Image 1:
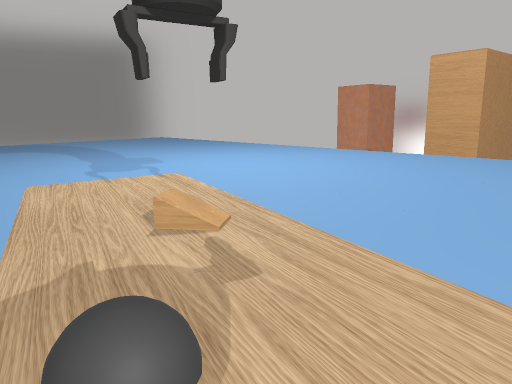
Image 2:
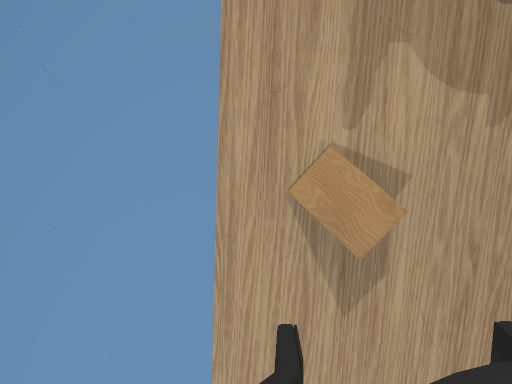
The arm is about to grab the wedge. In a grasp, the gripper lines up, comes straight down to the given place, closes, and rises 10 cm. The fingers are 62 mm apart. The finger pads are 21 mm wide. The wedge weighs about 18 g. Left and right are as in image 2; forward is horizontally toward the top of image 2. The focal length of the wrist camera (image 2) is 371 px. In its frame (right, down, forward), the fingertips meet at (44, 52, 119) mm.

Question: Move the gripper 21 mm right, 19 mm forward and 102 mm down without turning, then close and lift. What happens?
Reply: It slips out of the fingers as they lift.

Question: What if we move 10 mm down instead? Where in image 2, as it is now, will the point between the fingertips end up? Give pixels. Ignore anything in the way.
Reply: (383, 336)
